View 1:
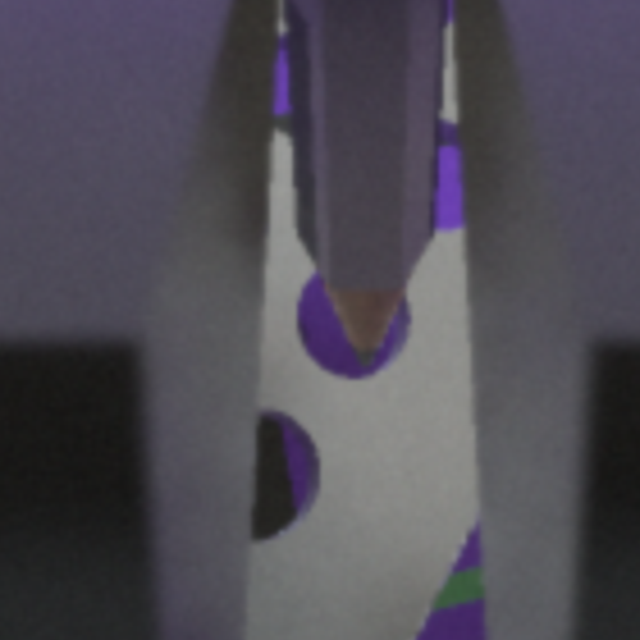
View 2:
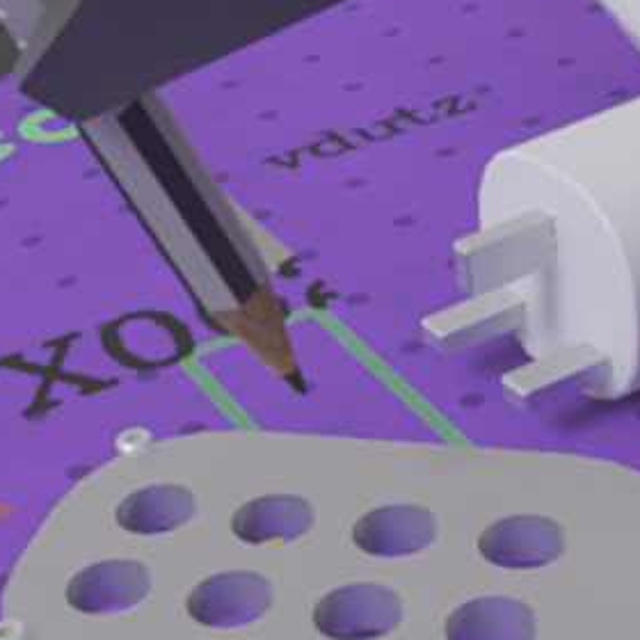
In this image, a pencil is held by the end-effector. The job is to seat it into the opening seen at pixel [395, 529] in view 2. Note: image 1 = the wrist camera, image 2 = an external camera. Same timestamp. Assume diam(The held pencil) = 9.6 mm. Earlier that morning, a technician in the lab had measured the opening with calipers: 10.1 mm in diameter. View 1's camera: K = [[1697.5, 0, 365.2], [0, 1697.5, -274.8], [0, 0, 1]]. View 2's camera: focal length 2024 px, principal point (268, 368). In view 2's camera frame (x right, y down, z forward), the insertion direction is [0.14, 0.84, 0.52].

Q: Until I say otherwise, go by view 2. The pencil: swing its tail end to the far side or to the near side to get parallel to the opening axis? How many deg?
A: Far side, 14°
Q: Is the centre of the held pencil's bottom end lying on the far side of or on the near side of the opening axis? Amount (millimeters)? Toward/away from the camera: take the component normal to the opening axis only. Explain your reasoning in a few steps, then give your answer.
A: Leading end at (303, 392), opening at (395, 529)
Gap along the axis ≈ 17.4 mm
Pushed straight in, it lands at (323, 517)
Its miss has a component of 22.6 px to the far side
Scale that way ≈ 5.17 px/mm
Offset = 22.6 / 5.17 = 4.4 mm
Answer: Far side, 4.4 mm
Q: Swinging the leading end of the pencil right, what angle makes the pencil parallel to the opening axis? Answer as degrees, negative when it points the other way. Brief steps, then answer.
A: Leading end at (303, 392)
30 mm back along its center line: (184, 210)
If it were straight, that would be at (265, 150)
The difference has a component of 87.0 px left
At about 9.75 px/mm, that's 87.0 / 9.75 = 8.9 mm
Its tail end leans asin(8.9 / 30) = 17° that way, so its leading end points right
Answer: -17
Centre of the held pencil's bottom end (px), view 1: (365, 361)
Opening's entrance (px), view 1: (260, 473)
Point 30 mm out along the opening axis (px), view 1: (315, 451)
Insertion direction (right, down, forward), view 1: [-0.18, 0.44, 0.88]
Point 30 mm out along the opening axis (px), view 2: (365, 303)
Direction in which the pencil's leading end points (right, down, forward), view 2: [0.41, 0.62, 0.67]
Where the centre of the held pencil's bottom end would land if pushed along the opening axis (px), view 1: (329, 383)
